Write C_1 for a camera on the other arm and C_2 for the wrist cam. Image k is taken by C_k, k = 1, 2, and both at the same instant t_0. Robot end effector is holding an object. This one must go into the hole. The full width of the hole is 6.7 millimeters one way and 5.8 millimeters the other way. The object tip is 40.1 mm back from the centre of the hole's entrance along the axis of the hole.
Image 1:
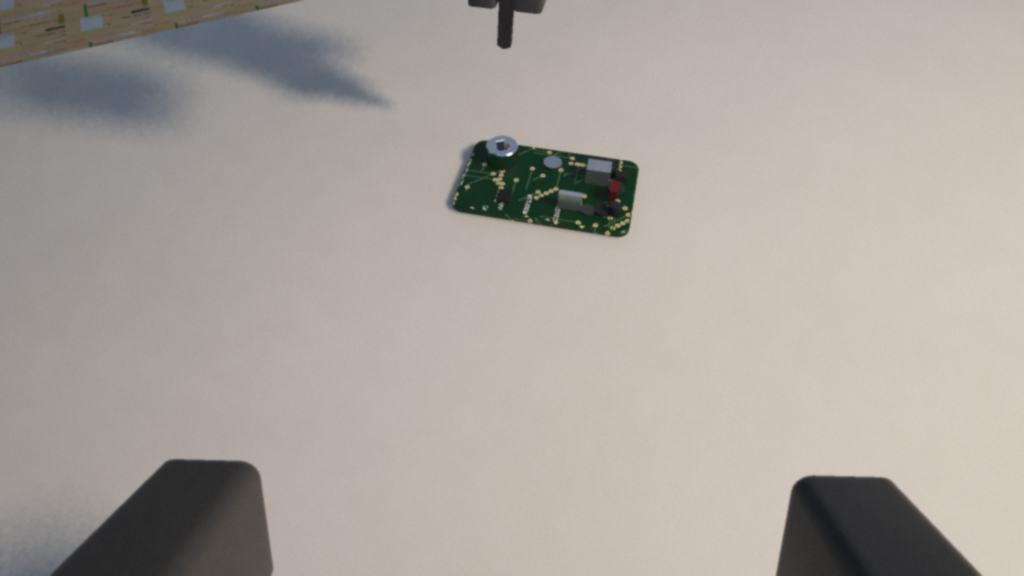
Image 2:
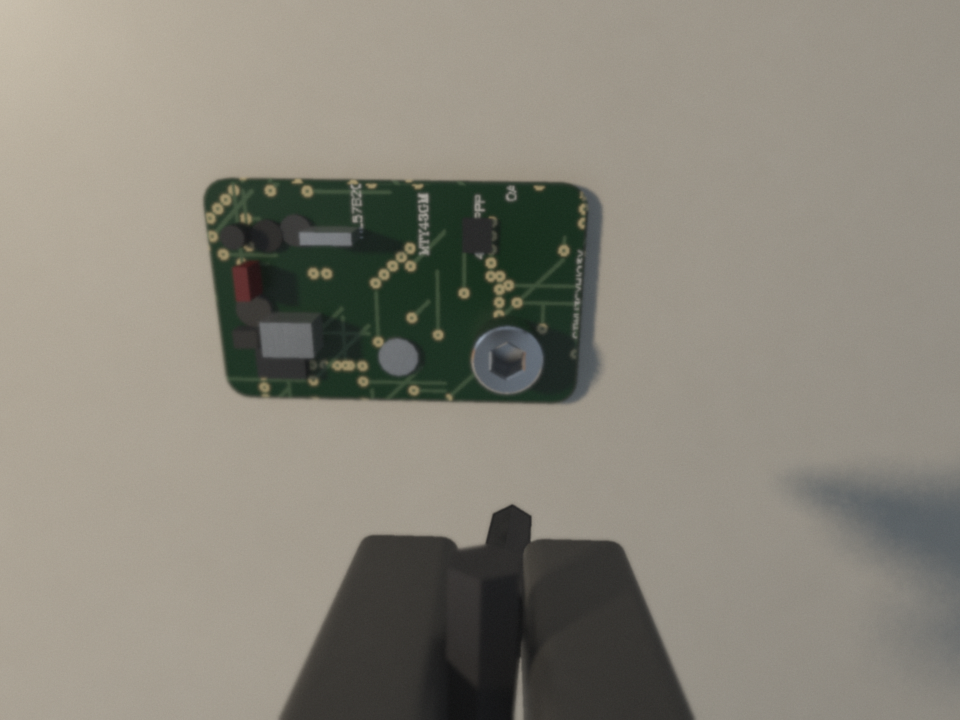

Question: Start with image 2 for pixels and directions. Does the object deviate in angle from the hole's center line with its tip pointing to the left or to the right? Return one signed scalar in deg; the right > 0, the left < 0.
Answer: 5

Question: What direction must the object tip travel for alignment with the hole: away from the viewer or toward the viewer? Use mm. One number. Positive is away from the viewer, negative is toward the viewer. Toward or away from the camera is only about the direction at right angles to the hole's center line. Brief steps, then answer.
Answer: Image 2: tip at (512, 524), hole at (507, 361)
Image 1: tip at (504, 44), hole at (502, 145)
Let g be the gap along the axis, d the offset away from image 2's camera, and s the offset to the right in image 2
s ≈ -0.1 mm
In image 2 it looks 20.7 mm out along the axis: 0.34 g + 0.94 d = 20.7
In image 1 it looks 35.9 mm out along the axis: 0.78 g + 0.62 d + 0.12 s = 35.9
Solving: g = 40.1 mm, d = 7.5 mm
Final answer: -7.5

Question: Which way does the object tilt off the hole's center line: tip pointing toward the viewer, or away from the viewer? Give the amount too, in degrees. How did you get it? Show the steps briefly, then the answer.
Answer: If it were straight, the object would be seen about 34° from end-on
It's seen about 24° from end-on
Its rear end leans 34 - 24 = 10° toward the viewer, so its tip points away from the viewer
Final answer: Away, 10°
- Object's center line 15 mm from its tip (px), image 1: (506, 10)
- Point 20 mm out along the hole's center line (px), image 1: (501, 103)
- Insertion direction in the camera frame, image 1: [0.00, 0.63, 0.78]
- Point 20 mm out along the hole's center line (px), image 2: (508, 406)
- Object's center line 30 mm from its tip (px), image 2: (487, 673)
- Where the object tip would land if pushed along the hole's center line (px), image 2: (508, 399)
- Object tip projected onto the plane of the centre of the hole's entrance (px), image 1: (505, 133)
